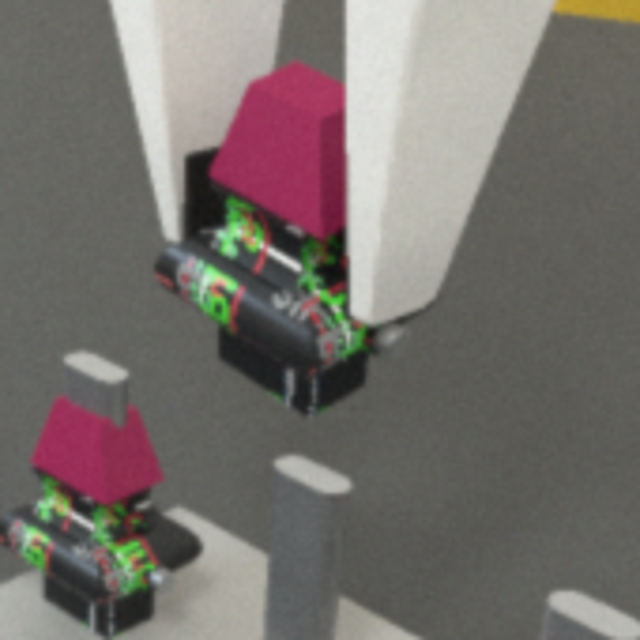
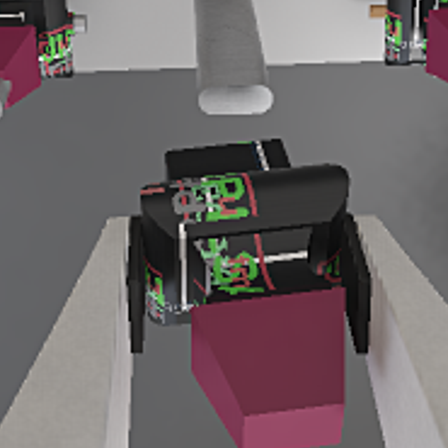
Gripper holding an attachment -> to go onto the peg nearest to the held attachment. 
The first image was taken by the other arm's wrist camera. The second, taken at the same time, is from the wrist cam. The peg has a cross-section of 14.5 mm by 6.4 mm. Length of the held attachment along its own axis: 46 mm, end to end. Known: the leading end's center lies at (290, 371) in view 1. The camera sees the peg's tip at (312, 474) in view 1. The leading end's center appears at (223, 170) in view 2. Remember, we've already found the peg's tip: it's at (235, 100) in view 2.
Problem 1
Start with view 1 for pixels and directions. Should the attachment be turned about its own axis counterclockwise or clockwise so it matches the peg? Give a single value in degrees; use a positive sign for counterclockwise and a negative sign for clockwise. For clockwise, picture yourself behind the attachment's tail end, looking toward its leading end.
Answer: 1
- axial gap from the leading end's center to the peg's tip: 1.78 cm
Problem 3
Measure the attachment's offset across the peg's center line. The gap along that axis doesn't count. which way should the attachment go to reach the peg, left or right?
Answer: right
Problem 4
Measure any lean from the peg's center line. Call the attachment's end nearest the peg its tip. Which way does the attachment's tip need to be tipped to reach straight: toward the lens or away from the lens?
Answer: Toward the lens, by 13°.
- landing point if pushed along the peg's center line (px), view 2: (218, 115)
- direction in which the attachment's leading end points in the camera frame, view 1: [0.00, 0.67, 0.75]
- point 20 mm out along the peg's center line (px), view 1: (323, 359)
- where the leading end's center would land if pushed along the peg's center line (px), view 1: (282, 473)
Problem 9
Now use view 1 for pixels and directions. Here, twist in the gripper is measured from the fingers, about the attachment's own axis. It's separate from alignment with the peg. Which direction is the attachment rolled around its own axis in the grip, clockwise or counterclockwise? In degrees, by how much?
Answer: clockwise, 1 degree
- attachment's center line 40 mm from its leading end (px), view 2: (281, 388)
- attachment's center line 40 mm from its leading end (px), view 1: (305, 129)
